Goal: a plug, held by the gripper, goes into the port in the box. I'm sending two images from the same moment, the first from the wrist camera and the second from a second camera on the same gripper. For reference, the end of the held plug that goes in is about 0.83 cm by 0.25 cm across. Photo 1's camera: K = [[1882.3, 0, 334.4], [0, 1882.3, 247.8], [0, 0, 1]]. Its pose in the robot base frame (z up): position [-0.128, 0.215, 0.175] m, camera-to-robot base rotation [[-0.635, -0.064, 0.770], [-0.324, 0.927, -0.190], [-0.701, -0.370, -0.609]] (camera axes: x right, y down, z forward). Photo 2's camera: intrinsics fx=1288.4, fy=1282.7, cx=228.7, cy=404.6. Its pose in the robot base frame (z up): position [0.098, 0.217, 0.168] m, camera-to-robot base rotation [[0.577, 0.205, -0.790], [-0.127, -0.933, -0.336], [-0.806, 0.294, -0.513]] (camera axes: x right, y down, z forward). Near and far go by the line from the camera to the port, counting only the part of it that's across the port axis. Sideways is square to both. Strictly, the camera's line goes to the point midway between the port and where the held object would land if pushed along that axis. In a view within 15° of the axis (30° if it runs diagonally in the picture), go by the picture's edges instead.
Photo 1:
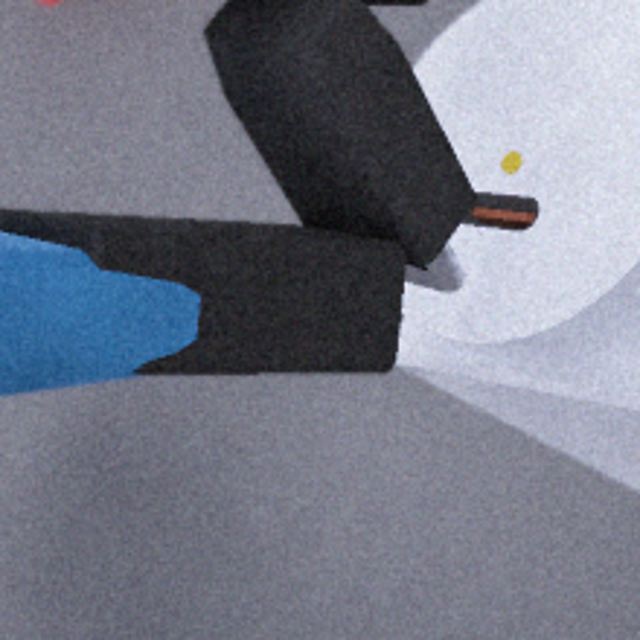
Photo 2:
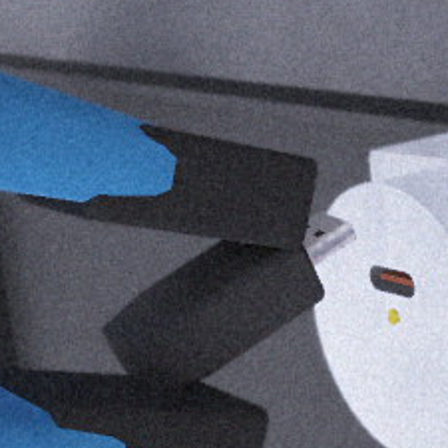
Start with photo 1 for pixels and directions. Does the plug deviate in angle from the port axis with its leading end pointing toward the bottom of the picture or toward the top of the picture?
down
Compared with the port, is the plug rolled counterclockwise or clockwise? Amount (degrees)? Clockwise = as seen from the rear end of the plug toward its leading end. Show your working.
Across its leading end, its midline runs from (417, 287) to (433, 264)
Matched to the port, that would run from (417, 287) to (432, 264)
So it's rolled about 2° clockwise
Answer: clockwise, 2 deg
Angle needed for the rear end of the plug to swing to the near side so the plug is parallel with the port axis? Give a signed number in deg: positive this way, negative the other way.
0
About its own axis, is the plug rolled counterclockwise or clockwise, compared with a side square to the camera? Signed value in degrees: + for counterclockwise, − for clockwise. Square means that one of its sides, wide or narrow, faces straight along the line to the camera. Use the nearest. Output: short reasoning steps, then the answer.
Across its leading end, its midline runs from (417, 287) to (433, 264)
Square to the camera, that would run from (411, 283) to (438, 268)
So it's rolled about 35° counterclockwise
Answer: 35
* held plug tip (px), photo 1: (425, 275)
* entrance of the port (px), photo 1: (497, 211)
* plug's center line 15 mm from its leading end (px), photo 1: (354, 149)
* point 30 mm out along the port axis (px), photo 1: (262, 58)
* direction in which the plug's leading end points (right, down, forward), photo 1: [0.39, 0.65, 0.65]
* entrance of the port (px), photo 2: (391, 281)
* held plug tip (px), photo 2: (339, 224)
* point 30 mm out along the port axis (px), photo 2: (169, 345)
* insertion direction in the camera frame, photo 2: [0.86, -0.27, 0.43]
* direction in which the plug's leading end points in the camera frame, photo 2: [0.81, -0.56, 0.18]
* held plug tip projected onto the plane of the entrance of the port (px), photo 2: (383, 212)
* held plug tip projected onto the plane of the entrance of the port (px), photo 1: (471, 302)
